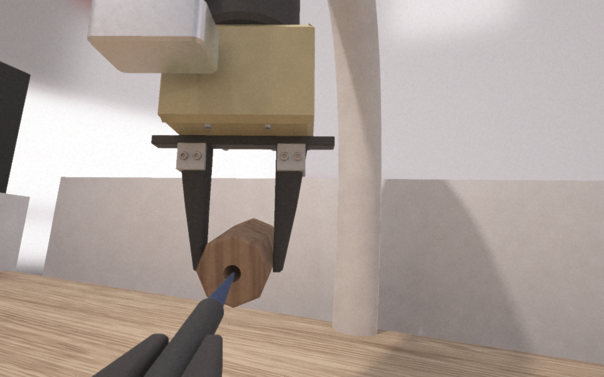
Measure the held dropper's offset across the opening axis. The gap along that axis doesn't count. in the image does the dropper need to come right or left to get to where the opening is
left
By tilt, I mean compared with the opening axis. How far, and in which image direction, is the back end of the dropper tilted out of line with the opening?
2° to the right
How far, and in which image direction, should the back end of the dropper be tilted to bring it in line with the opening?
2° to the left
